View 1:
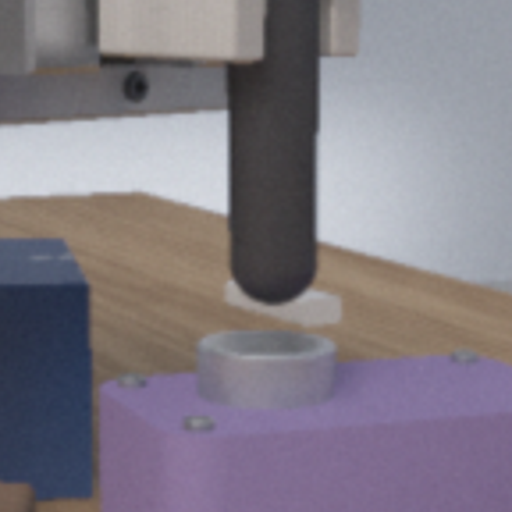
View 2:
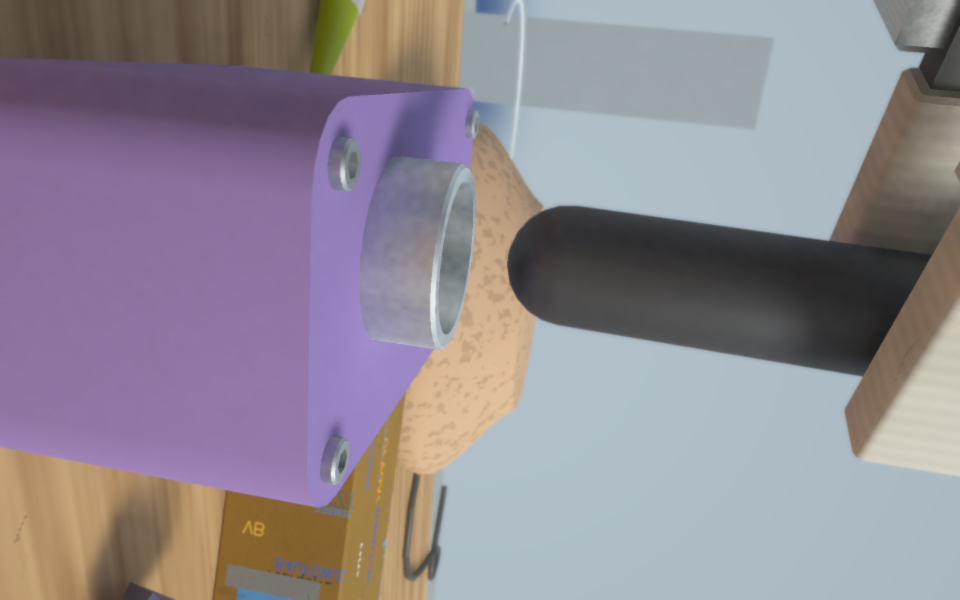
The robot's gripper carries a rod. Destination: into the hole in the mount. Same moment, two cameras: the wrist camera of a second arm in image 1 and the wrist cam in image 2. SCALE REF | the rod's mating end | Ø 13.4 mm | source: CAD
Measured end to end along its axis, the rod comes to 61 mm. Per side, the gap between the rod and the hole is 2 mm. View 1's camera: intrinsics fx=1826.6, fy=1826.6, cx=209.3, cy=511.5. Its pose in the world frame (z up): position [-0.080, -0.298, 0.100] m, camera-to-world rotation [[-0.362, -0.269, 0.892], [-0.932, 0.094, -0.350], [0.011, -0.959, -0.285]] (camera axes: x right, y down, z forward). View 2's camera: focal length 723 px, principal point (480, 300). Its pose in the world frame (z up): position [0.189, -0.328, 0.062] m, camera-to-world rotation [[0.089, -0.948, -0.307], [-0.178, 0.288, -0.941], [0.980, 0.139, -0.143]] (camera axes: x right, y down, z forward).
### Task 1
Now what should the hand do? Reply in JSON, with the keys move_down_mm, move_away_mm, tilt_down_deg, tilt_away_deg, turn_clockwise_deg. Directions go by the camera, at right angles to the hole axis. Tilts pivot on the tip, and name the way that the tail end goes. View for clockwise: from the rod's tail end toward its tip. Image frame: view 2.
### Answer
{"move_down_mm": 0.9, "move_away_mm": -1.1, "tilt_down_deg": -1, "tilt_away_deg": 2, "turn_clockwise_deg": 0}
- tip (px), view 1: (274, 304)
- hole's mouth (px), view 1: (266, 342)
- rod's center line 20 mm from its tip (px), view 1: (273, 169)
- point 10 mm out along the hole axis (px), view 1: (268, 276)
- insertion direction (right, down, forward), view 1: [-0.01, 0.96, 0.28]
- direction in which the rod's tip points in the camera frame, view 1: [0.02, 0.95, 0.31]
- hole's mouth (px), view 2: (457, 258)
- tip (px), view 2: (509, 256)
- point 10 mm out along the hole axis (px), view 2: (546, 270)
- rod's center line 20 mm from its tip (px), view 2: (691, 284)
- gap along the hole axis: 5.7 mm
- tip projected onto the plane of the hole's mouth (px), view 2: (460, 250)
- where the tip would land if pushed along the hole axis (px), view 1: (273, 341)
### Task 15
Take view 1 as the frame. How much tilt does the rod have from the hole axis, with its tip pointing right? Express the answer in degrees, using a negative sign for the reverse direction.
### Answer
1
